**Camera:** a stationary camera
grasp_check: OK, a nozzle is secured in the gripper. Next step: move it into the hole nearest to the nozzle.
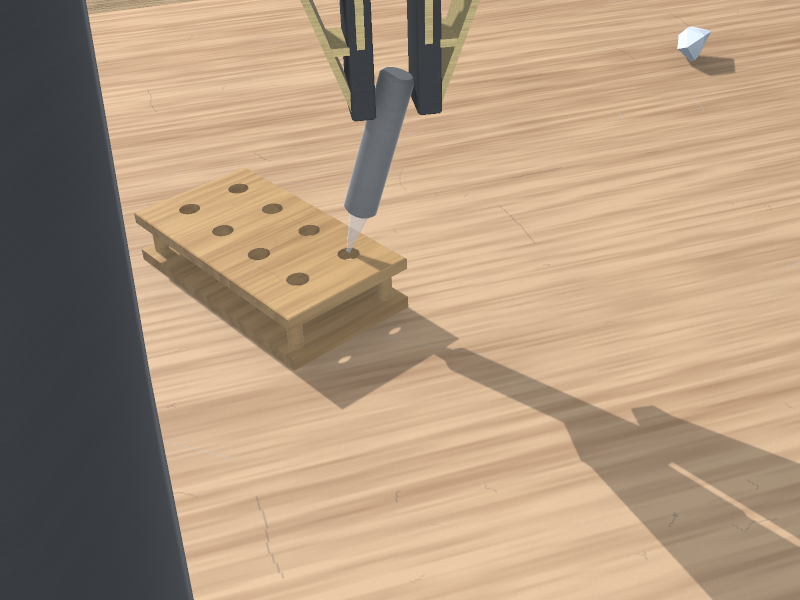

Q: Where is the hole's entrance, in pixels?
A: (348, 253)
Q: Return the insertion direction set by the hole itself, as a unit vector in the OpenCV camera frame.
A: [0.03, 0.82, 0.58]
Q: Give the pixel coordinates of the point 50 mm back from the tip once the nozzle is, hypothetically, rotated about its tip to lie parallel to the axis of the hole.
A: (338, 112)
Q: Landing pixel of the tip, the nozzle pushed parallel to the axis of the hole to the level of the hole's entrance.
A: (348, 252)
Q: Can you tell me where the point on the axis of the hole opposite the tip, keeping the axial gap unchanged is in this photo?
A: (348, 252)
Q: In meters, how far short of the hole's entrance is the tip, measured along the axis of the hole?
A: 0.0003 m
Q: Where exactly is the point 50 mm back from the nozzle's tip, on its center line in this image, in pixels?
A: (386, 115)
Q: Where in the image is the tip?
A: (348, 251)
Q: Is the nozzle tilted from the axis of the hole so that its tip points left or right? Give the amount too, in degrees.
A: left, 16.9 degrees
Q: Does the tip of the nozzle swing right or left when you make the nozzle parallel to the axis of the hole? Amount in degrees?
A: right, 16.9 degrees
